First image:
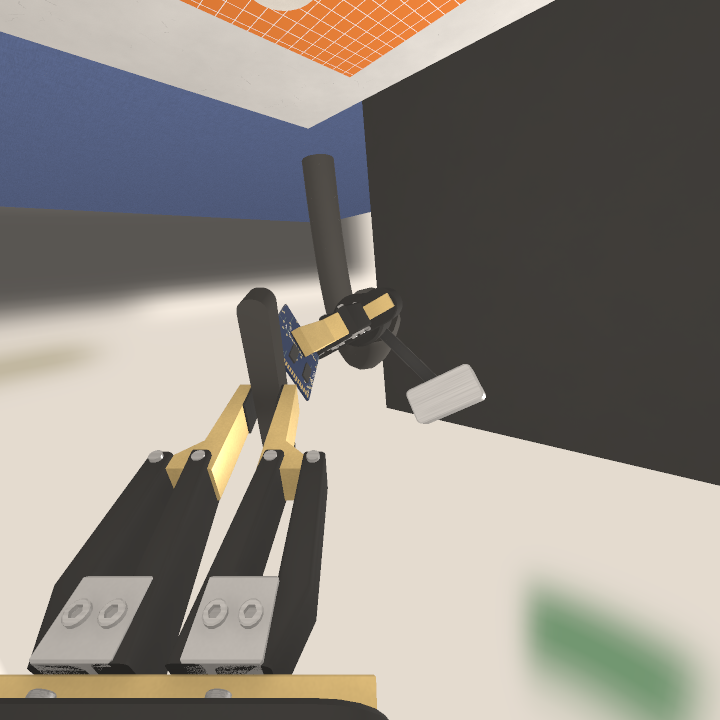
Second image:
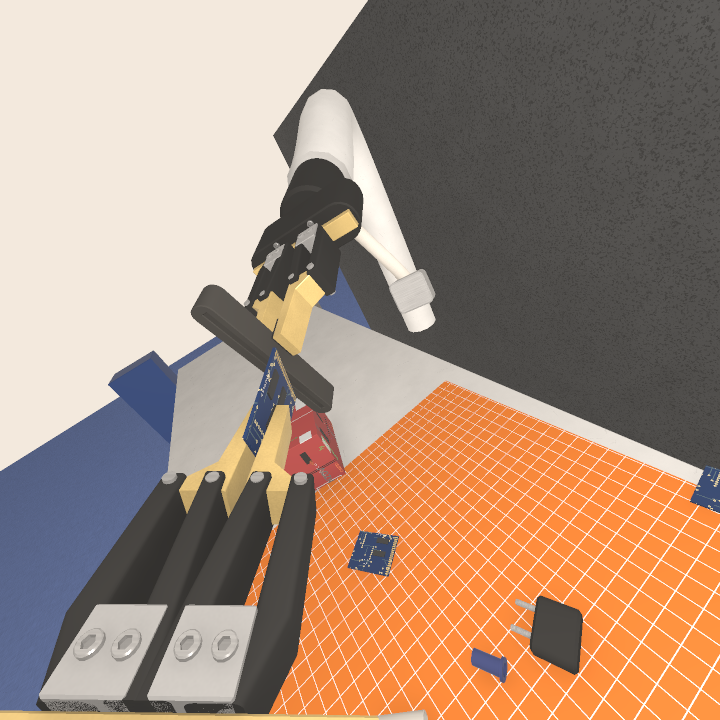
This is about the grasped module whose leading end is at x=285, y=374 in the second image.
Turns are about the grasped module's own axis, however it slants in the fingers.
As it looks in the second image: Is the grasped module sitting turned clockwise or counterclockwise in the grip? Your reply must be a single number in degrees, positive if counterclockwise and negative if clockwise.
6
